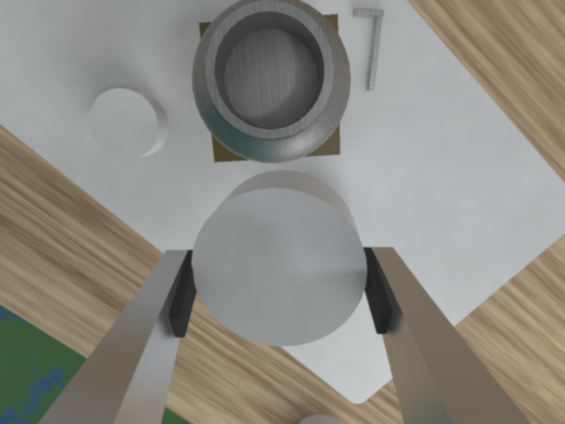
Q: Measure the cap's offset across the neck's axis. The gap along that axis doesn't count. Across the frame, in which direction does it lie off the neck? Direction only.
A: right
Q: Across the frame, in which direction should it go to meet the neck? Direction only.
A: left
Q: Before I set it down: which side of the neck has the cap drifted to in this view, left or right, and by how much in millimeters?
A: Right, 3.6 millimeters
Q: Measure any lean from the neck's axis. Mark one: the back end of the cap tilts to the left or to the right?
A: left
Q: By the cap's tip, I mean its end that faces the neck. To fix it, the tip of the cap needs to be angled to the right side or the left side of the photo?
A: It needs to be angled to the left side.
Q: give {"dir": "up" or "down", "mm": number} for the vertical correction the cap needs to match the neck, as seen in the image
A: {"dir": "up", "mm": 41.4}
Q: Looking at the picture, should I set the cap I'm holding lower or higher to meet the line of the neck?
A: higher
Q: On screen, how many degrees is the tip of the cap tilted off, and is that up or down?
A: 3.1°, up
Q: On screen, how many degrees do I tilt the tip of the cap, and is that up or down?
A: 3.1°, down
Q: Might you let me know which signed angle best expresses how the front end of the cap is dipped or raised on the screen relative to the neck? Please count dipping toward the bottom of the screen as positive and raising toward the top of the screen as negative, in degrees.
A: -3.1°
